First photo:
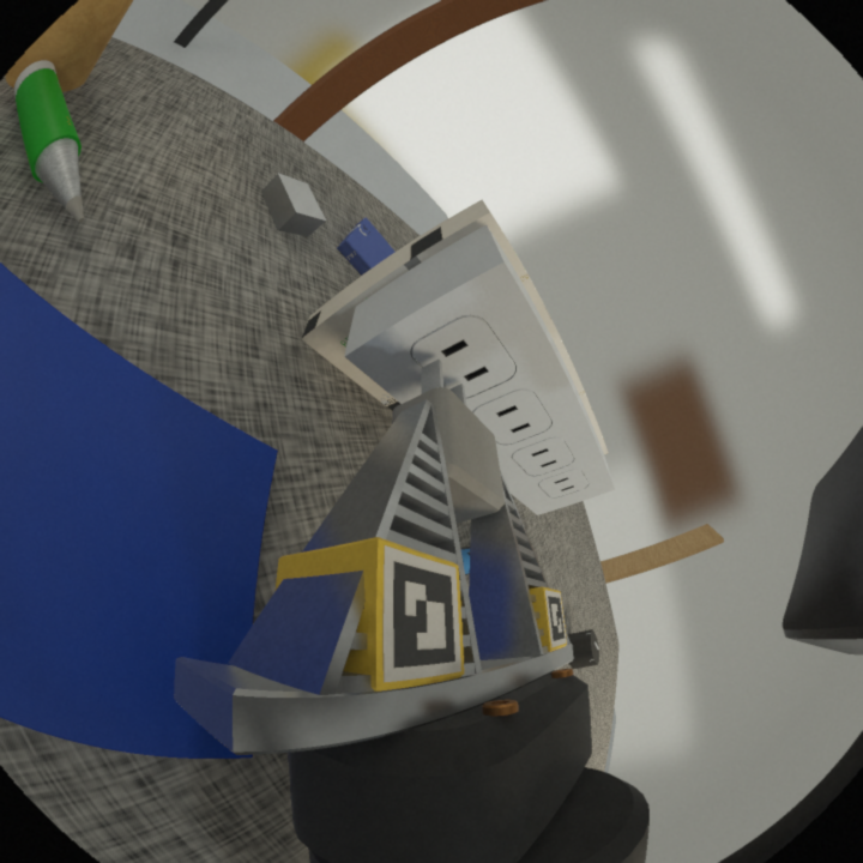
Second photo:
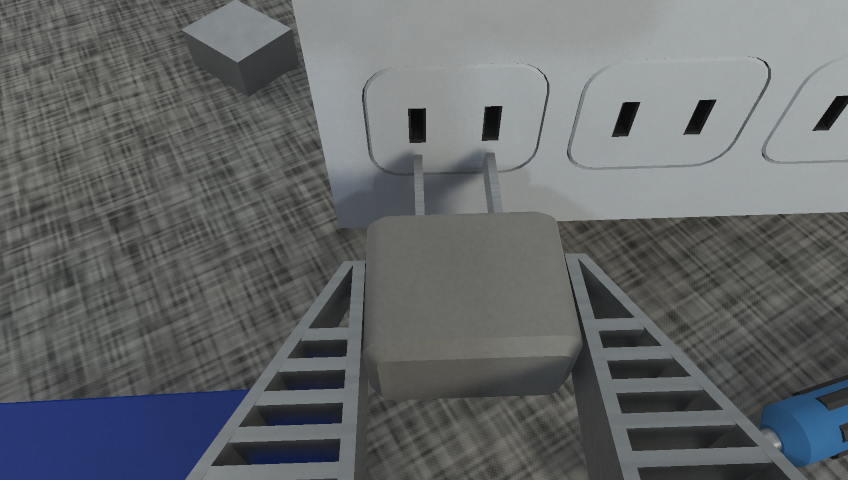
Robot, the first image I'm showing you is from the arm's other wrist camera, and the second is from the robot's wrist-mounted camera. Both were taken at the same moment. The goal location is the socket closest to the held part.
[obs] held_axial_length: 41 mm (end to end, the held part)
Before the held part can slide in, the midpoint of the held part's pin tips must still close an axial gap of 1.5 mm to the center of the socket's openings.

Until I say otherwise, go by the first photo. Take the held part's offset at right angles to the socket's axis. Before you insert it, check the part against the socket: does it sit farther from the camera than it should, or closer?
Farther

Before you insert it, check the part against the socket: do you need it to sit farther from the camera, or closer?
Closer

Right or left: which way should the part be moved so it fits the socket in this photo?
right
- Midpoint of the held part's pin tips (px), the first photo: [443, 376]
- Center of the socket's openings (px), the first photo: [465, 361]
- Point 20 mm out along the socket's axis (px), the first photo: [473, 414]
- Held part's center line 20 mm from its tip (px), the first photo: [447, 430]
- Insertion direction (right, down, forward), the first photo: [-0.03, -0.80, 0.60]
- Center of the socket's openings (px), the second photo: [454, 125]
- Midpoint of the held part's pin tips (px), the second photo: [453, 164]
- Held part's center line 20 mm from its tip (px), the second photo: [461, 255]
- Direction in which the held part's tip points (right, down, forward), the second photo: [-0.03, -0.80, 0.60]
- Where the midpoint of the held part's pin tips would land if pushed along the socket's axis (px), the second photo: [452, 158]
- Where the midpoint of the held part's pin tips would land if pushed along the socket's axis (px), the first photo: [443, 372]

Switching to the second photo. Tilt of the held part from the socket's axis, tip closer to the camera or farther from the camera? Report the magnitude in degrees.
0°
